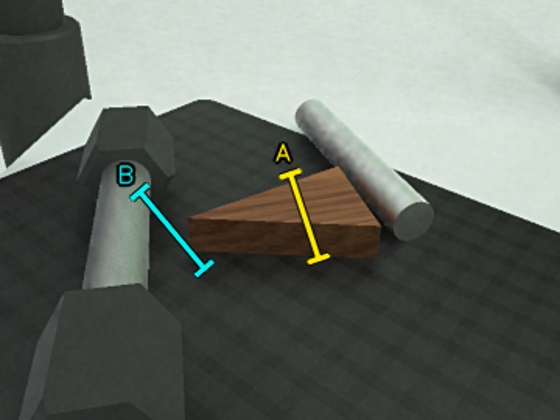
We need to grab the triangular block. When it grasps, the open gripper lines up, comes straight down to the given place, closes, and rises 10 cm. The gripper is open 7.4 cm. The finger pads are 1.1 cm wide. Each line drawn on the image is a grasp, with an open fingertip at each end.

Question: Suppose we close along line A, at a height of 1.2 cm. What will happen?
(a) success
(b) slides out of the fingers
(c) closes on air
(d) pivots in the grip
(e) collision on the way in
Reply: a
